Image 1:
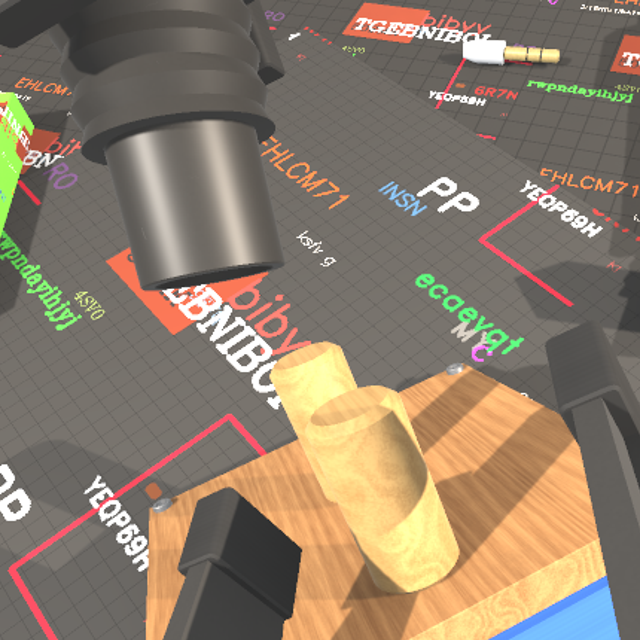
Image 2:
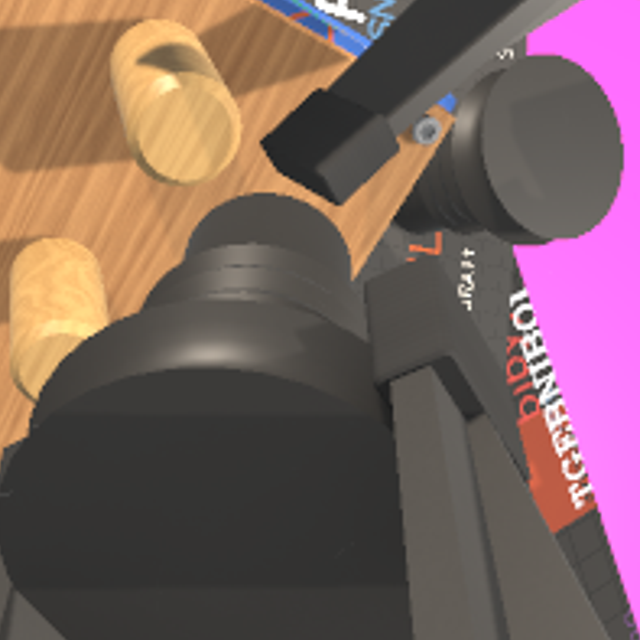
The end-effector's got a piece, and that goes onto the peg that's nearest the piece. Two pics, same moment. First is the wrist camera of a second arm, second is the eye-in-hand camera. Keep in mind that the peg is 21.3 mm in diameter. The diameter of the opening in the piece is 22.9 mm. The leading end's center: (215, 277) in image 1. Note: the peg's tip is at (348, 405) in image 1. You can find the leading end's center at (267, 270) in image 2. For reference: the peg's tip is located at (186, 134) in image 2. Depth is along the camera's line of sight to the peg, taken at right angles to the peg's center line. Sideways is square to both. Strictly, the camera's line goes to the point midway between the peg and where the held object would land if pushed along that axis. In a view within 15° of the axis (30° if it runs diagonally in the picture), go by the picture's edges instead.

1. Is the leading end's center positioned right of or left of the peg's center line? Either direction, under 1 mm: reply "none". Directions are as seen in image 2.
Right
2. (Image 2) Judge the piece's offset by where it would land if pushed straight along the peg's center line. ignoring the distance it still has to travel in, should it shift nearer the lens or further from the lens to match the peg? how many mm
nearer the lens, 14.5 mm
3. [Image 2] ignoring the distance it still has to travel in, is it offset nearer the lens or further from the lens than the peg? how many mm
further from the lens, 14.5 mm
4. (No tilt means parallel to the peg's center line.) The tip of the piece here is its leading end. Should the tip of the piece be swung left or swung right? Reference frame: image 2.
It should be swung left.
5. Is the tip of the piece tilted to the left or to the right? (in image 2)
The tip is tilted to the right.
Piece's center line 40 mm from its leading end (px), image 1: (160, 54)
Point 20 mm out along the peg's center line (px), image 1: (310, 316)
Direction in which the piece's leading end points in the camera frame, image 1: [0.19, 0.96, 0.21]
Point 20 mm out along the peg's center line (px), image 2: (202, 174)
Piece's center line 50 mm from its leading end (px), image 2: (237, 464)
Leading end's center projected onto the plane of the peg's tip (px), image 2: (233, 195)
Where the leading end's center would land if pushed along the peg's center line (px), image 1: (284, 424)
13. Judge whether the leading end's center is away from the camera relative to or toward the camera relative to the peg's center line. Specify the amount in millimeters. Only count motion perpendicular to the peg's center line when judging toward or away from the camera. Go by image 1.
Away, 5.4 mm
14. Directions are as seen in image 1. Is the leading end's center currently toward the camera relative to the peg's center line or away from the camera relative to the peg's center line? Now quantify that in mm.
Away, 5.4 mm
